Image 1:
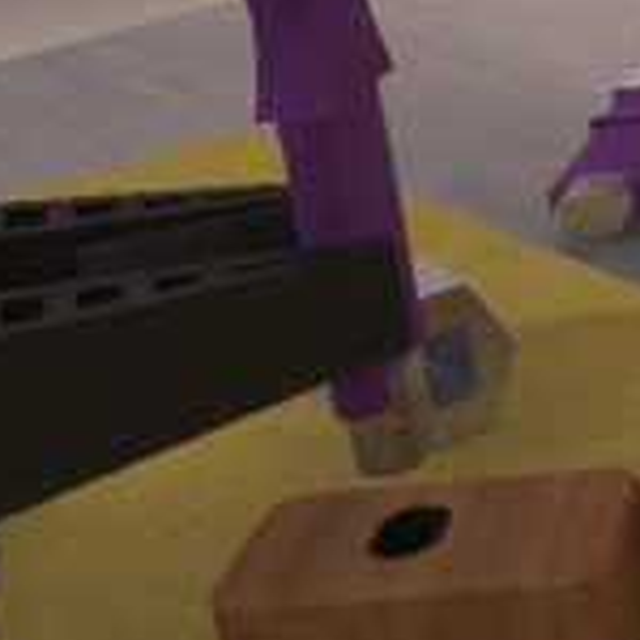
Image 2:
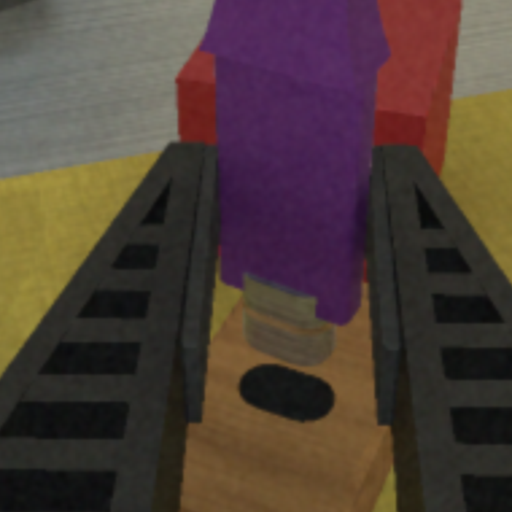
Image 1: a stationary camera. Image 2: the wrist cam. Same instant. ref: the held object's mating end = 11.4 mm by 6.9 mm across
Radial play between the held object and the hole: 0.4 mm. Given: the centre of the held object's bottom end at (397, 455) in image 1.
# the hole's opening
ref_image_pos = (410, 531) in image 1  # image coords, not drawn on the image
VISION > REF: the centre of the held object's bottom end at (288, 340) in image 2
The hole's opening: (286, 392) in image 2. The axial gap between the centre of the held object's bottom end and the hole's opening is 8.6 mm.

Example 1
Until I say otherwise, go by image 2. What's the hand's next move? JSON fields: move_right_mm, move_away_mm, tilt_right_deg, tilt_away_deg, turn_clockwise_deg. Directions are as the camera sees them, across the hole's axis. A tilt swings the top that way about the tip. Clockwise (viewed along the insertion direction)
{"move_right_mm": -0.1, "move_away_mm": -0.2, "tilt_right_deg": 0, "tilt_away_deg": 0, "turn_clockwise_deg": -4}
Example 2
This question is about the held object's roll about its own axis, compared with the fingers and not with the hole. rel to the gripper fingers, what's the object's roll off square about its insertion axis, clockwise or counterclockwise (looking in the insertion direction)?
clockwise
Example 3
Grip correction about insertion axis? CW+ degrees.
-27°
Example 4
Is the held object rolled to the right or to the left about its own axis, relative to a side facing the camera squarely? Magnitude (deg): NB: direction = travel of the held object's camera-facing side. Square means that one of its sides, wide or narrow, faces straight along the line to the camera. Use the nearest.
Left, 26°
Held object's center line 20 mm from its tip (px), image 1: (362, 275)
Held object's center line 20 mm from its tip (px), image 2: (291, 206)
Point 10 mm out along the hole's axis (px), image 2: (287, 333)
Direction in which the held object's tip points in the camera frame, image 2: [-0.02, 0.83, 0.56]
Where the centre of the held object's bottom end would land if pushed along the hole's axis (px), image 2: (287, 390)
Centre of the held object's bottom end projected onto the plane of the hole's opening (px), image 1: (412, 531)
